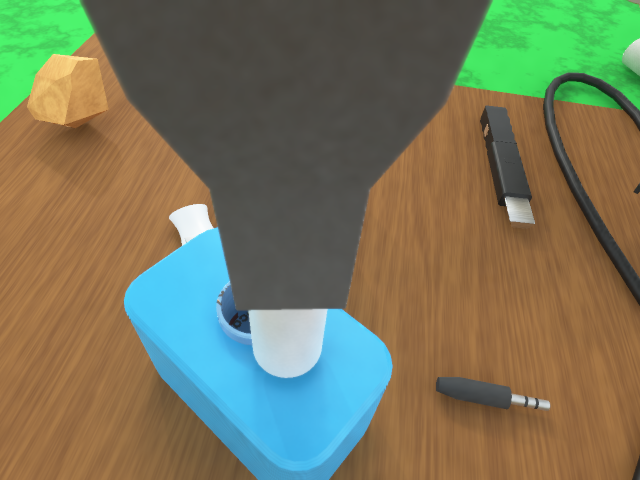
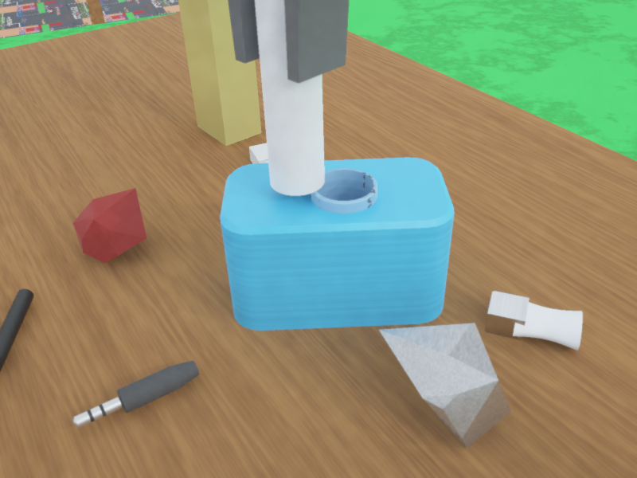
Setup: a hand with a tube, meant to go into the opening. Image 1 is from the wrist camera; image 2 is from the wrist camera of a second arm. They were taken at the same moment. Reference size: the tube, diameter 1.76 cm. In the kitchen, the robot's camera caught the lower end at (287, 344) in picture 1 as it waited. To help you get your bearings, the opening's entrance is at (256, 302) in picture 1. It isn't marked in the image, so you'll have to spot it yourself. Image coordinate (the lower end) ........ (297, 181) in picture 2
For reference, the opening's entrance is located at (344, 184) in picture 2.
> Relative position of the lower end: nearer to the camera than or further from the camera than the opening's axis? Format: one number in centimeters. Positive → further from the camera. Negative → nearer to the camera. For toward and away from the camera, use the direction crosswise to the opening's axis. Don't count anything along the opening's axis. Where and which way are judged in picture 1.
-1.31
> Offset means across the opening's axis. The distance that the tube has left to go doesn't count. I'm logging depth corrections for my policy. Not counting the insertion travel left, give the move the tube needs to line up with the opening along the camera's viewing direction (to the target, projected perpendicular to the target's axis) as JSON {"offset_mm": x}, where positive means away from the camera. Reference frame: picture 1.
{"offset_mm": 13.1}
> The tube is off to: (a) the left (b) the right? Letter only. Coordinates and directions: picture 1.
b
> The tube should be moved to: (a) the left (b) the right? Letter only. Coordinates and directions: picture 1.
a
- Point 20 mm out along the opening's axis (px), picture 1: (252, 258)
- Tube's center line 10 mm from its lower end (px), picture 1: (287, 325)
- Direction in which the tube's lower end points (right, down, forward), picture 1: [-0.06, 0.63, 0.77]
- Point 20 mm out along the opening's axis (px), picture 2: (343, 128)
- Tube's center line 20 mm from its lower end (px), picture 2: (294, 124)
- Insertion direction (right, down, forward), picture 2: [0.03, 0.80, 0.59]
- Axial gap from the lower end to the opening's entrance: 0.02 cm
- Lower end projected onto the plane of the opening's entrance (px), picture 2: (297, 181)
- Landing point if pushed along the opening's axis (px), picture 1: (287, 344)
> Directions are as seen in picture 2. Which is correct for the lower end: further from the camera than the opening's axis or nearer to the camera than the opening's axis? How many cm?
Further, 0.29 cm
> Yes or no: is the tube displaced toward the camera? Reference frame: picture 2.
No
